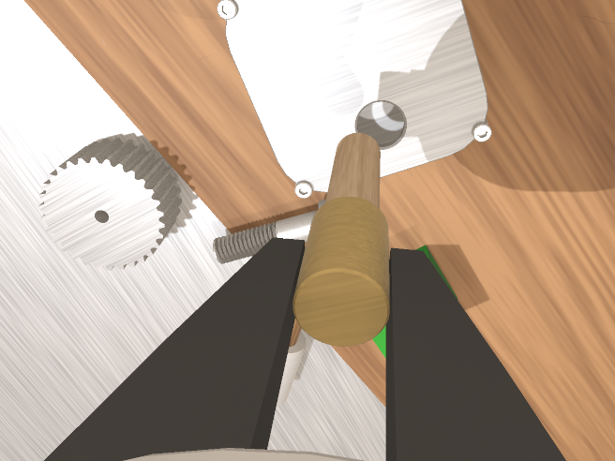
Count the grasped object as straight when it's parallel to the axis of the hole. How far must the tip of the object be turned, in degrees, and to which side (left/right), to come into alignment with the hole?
2 degrees, left

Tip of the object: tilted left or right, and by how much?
Right by 2°

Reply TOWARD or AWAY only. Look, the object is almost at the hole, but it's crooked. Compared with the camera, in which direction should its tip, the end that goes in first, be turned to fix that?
AWAY

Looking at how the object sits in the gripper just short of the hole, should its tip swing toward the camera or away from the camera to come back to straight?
Its tip should swing 2° away from the camera.

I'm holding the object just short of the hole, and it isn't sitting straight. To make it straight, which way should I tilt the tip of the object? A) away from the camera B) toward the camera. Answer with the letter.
A

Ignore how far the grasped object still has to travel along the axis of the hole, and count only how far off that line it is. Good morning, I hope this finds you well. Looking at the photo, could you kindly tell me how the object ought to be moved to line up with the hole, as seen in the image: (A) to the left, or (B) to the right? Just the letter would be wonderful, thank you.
B

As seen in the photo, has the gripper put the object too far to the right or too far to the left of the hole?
It has put it too far to the left.

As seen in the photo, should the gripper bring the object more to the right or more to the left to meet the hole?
It should bring it more to the right.
